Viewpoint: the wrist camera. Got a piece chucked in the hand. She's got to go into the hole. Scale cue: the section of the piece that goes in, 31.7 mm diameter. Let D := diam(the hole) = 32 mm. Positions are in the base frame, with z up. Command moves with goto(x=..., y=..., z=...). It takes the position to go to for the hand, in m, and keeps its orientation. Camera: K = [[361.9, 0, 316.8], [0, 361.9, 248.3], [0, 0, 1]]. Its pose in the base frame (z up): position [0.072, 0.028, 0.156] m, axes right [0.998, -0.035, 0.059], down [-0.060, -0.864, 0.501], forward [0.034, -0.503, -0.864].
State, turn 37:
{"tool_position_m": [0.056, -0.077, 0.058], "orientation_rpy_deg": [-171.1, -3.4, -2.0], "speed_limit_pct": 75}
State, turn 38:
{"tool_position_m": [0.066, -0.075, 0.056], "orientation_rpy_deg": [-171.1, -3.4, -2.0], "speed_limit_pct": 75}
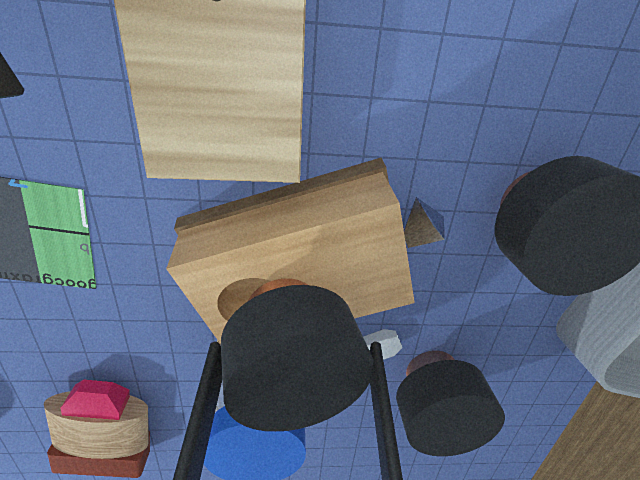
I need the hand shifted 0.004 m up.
goto(x=0.066, y=-0.075, z=0.060)
